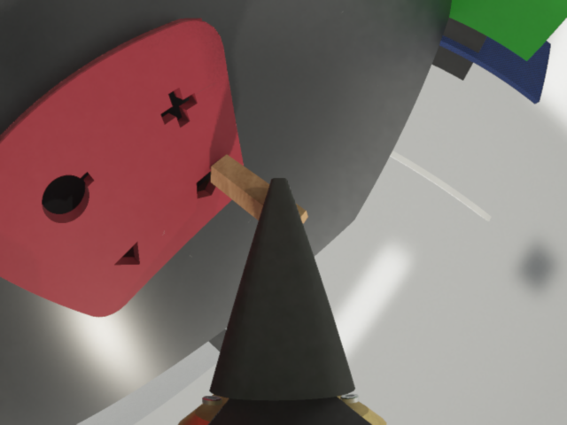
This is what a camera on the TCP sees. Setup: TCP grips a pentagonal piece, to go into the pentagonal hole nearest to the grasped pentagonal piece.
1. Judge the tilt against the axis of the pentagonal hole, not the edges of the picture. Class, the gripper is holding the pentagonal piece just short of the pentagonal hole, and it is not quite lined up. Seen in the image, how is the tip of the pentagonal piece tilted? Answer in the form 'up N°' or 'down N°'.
up 3°
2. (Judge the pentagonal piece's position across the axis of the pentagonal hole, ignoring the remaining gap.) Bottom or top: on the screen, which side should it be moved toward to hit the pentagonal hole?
bottom
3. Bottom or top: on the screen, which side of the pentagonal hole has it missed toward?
top
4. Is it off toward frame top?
Yes
